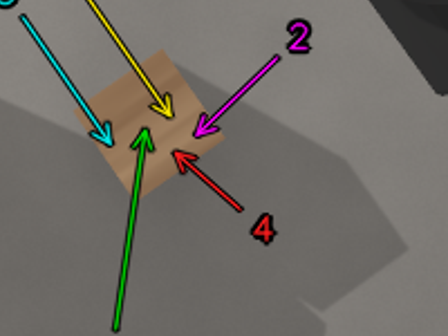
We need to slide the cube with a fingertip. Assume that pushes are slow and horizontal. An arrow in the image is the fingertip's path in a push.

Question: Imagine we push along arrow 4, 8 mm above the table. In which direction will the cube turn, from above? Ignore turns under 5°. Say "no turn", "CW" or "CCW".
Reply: no turn
